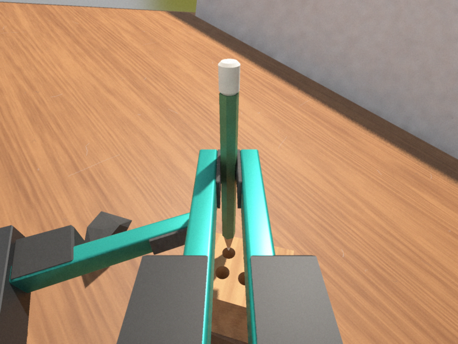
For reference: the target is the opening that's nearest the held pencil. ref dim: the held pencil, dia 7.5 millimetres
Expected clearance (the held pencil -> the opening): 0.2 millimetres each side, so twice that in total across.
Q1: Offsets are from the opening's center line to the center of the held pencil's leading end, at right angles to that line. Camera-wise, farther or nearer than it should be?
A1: Farther
